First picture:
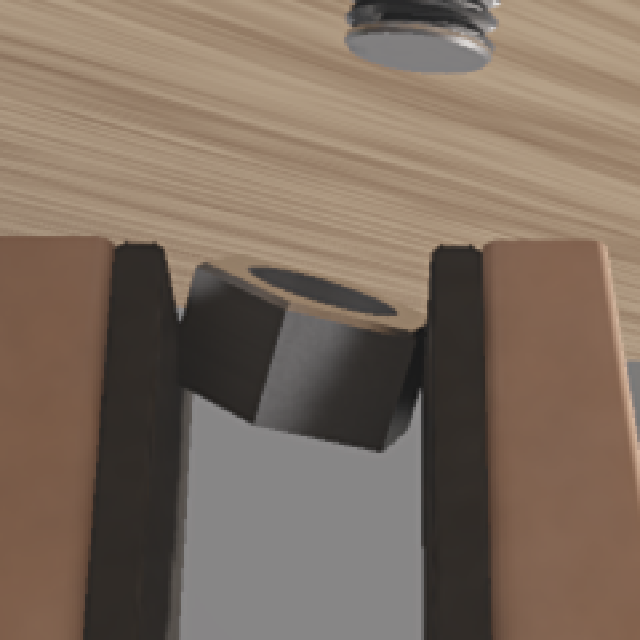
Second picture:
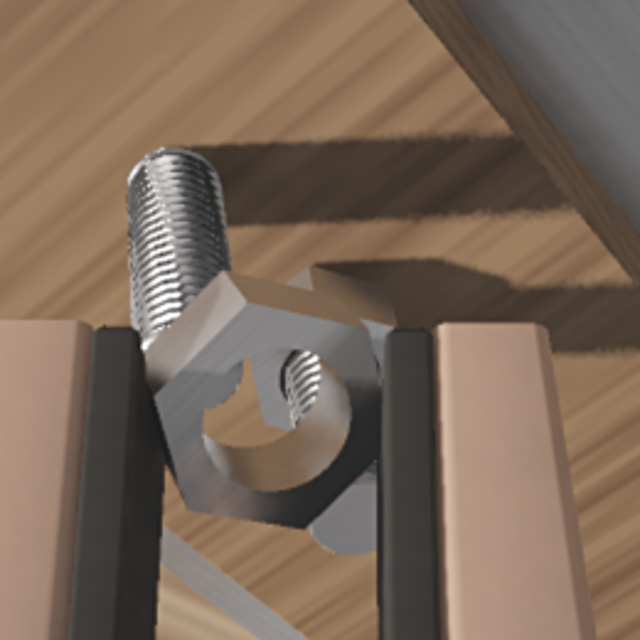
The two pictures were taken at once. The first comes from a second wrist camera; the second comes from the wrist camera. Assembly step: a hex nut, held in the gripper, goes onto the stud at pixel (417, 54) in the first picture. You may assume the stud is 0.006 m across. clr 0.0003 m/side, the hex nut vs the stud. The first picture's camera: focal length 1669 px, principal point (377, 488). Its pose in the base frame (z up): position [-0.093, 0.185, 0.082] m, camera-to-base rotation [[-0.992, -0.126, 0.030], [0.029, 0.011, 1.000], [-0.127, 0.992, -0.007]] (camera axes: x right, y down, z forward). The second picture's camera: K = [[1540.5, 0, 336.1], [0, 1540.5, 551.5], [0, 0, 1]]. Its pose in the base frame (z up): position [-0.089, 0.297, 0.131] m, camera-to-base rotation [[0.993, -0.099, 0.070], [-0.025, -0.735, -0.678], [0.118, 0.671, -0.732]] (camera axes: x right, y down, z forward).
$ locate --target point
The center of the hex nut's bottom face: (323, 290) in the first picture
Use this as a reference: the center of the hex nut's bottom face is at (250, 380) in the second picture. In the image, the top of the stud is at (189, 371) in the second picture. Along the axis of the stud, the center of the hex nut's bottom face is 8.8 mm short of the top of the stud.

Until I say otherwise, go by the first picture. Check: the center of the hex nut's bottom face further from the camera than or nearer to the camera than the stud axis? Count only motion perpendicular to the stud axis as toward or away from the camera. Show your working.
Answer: The first picture: leading end at (323, 290), stud at (417, 54)
The second picture: leading end at (250, 380), stud at (189, 371)
Let g be the gap along the axis, d the offset away from the first picture's camera, and s the offset to the right in the first picture
s ≈ -2.5 mm
In the first picture it looks 10.0 mm out along the axis: 0.97 g + 0.26 d + 0.01 s = 10.0
In the second picture it looks 0.6 mm out along the axis: 0.58 g - 0.81 d - 0.03 s = 0.6
Solving: g = 8.8 mm, d = 5.7 mm
=> further
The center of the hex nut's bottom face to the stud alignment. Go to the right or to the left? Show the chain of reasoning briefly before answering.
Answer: Leading end at (323, 290), stud at (417, 54)
Gap along the axis ≈ 8.8 mm
Pushed straight on, it lands at (349, 81)
Its miss has a component of 63.0 px to the left
Scale that way ≈ 24.79 px/mm
Offset = 63.0 / 24.79 = 2.5 mm
=> right
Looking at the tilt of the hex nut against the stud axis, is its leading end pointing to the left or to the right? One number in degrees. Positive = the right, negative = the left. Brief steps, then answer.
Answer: Leading end at (323, 290)
10 mm back along its center line: (259, 511)
If it were straight, that would be at (292, 528)
The difference has a component of 37.3 px to the left
At about 23.44 px/mm, that's 37.3 / 23.44 = 1.6 mm
Its back end leans asin(1.6 / 10) = 9° that way, so its leading end points to the right
=> 9
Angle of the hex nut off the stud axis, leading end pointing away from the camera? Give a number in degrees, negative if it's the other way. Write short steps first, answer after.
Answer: If it were straight, the hex nut would be seen about 83° from end-on
It's seen about 99° from end-on
Its back end leans 99 - 83 = 16° further from the camera, so its leading end points nearer to the camera
=> -16
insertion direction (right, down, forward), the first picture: [0.13, -0.99, 0.01]
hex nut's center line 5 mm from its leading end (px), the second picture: (276, 420)
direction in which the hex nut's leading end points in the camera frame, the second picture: [-0.28, -0.44, 0.86]
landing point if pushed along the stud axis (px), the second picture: (236, 277)
